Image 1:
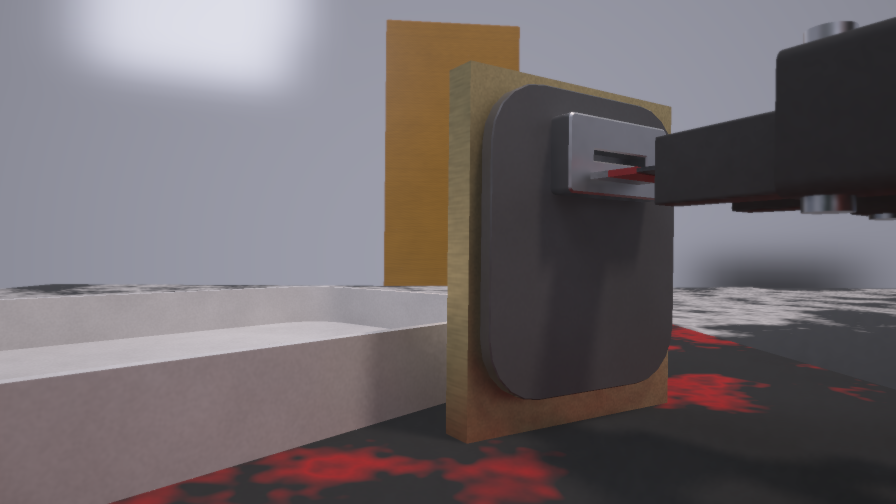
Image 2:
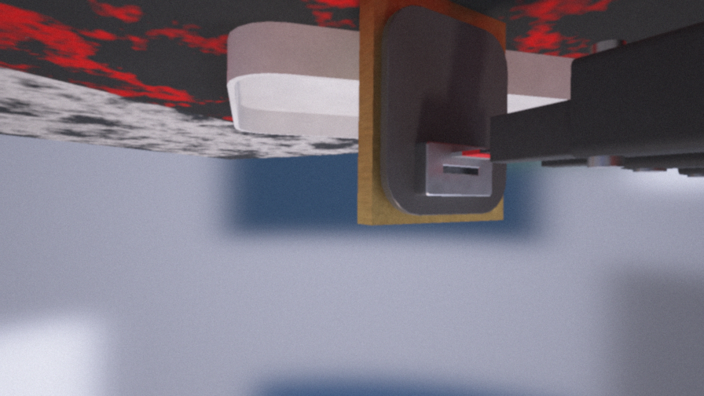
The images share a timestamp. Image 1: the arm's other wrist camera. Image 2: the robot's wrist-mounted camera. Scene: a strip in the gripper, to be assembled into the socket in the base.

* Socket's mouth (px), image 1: (621,158)
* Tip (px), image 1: (615,179)
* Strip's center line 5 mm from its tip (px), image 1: (637,176)
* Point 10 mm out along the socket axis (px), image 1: (665,151)
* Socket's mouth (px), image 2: (462,170)
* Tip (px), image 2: (468,156)
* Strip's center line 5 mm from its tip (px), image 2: (482,154)
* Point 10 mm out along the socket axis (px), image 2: (491,168)
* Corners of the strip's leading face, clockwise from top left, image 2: (451,152), (485,155), (485,159), (451,156)
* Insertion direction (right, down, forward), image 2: [-0.54, -0.01, 0.84]
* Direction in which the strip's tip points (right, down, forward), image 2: [-0.51, -0.01, 0.86]
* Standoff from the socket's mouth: 0.04 cm
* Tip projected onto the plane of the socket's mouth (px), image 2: (467,156)
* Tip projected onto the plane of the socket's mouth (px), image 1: (613,179)
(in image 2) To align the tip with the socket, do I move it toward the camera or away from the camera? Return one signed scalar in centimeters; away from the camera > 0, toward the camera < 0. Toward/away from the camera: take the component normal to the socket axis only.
-0.27
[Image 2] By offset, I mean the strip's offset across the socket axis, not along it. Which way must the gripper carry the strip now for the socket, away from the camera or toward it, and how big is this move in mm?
Toward the camera, 2.7 mm.
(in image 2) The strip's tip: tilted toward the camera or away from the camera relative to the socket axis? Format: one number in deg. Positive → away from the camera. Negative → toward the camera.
+2
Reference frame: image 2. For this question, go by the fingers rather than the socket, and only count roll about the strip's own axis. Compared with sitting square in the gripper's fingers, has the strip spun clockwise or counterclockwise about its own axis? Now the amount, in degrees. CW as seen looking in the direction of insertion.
0°
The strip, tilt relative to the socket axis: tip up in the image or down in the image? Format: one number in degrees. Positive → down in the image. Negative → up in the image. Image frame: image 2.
0
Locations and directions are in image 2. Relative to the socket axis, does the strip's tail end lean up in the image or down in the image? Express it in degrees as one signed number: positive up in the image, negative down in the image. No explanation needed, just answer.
0
